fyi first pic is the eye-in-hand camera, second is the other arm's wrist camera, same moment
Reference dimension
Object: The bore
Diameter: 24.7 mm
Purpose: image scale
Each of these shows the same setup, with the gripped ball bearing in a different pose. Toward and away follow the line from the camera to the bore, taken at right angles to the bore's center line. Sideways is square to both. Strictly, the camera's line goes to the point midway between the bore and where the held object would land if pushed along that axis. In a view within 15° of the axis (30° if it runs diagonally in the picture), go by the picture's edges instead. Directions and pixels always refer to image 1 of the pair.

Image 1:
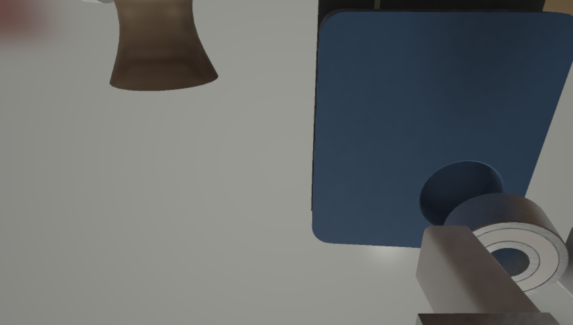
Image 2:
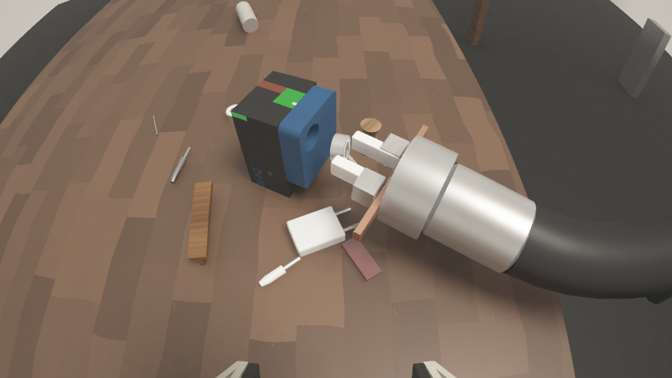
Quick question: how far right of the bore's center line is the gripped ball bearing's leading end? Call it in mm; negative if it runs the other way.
1.6
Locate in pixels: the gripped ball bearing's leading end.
[493, 232]
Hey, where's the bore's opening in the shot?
[461, 197]

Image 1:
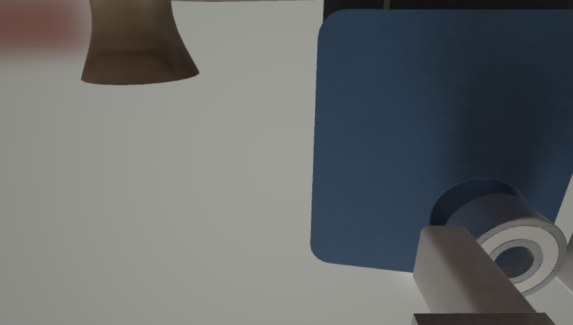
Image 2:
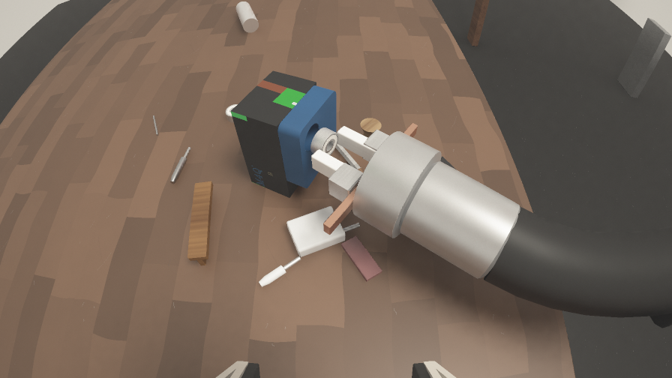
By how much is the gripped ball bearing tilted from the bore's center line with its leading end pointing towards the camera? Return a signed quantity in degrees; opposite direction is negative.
6
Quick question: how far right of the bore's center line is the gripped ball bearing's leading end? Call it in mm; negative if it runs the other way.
0.2
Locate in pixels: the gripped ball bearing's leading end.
[487, 234]
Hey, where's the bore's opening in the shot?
[478, 219]

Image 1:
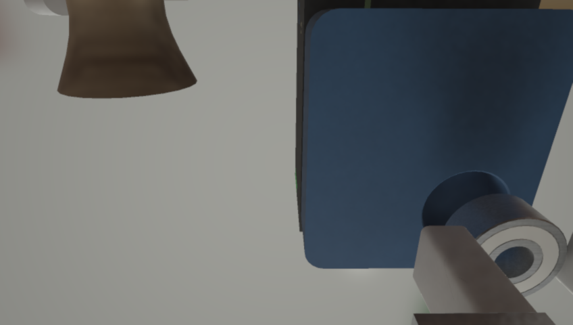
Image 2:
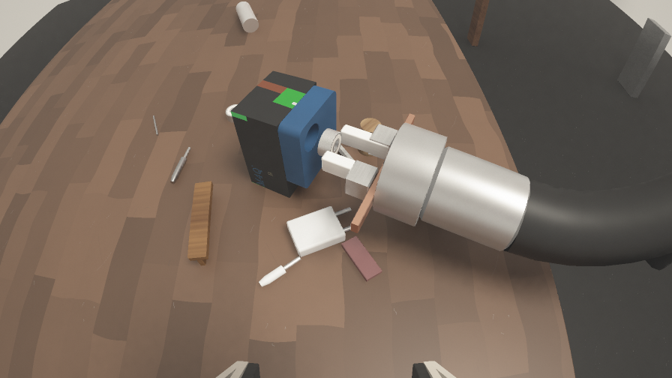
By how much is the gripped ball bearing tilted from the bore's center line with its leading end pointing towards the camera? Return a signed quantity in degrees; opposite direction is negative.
0
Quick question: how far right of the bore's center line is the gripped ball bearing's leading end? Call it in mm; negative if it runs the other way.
0.0
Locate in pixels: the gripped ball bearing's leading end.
[487, 234]
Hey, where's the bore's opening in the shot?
[465, 210]

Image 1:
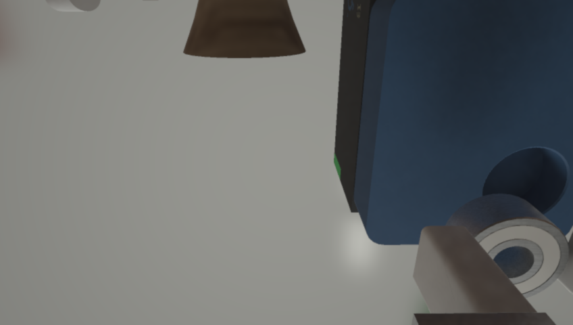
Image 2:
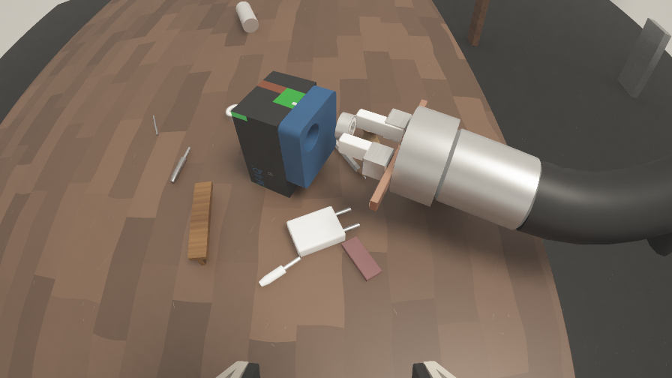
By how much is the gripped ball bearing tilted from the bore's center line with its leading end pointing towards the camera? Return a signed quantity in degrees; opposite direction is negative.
-3
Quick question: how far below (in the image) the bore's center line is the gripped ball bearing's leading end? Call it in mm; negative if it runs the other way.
15.6
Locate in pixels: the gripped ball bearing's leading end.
[490, 235]
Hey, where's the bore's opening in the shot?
[525, 186]

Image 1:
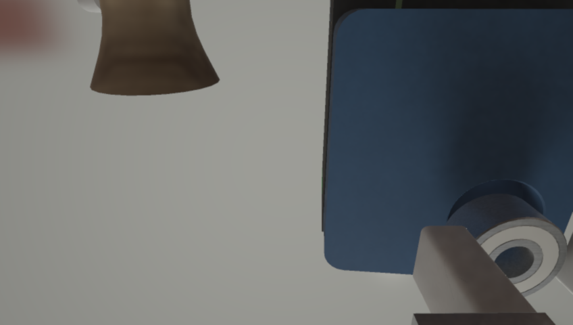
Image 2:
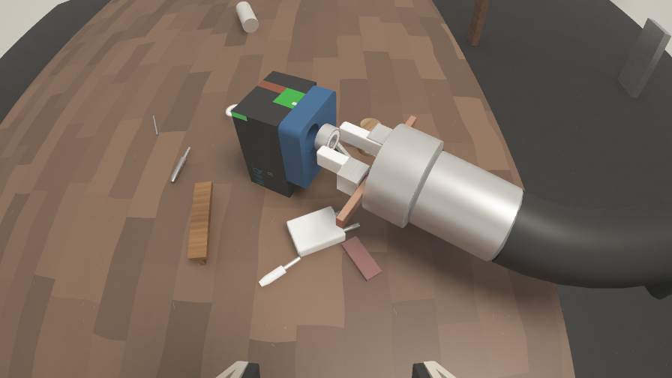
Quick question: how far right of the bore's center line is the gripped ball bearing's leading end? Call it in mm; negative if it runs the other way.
-3.6
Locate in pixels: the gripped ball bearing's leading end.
[487, 234]
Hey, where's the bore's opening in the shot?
[495, 220]

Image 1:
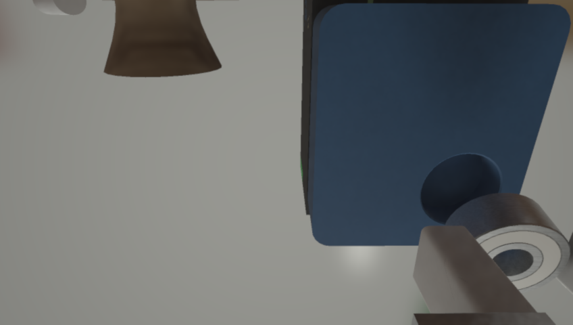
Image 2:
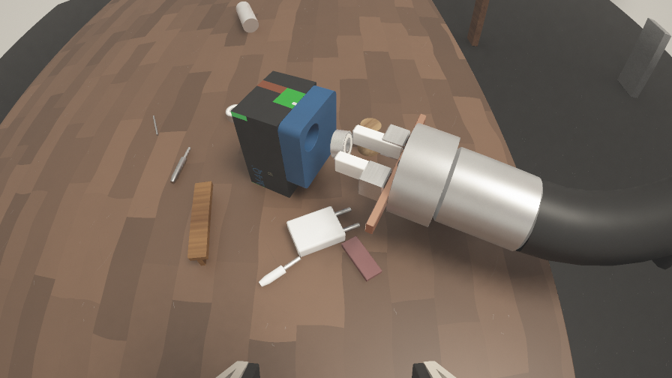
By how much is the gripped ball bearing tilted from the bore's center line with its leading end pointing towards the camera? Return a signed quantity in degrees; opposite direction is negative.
2
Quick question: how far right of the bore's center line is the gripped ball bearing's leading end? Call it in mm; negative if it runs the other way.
-1.4
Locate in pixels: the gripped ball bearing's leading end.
[492, 230]
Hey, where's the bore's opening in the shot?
[461, 190]
